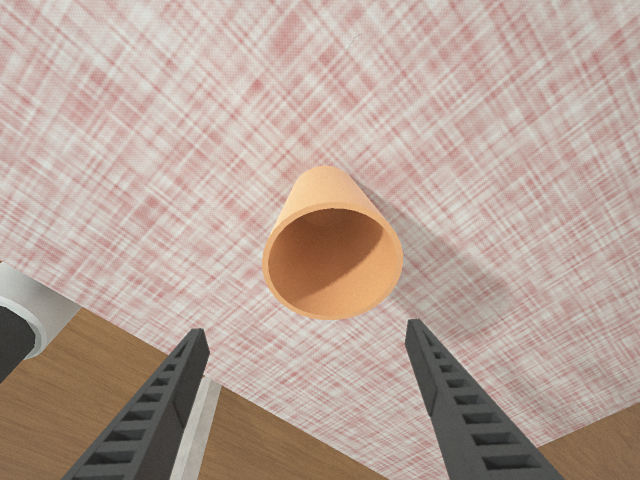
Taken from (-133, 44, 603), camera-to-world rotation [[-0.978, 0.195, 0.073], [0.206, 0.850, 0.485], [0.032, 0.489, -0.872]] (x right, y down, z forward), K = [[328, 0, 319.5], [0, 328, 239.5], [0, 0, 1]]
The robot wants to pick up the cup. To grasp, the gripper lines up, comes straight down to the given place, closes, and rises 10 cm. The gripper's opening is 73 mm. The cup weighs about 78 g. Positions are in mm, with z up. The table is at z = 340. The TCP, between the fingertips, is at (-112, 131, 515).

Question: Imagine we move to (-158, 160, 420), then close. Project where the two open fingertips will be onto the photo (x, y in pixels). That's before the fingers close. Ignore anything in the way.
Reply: (329, 247) and (441, 243)

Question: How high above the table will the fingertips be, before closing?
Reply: 80 mm

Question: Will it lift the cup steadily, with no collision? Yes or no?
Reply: Yes

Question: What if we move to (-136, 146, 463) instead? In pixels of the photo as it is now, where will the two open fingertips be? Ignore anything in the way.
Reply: (287, 276) and (427, 271)

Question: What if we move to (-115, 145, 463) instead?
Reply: (248, 282) and (387, 276)

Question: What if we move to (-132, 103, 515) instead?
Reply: (232, 268) and (459, 259)

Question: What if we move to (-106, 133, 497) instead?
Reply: (206, 312) and (379, 305)
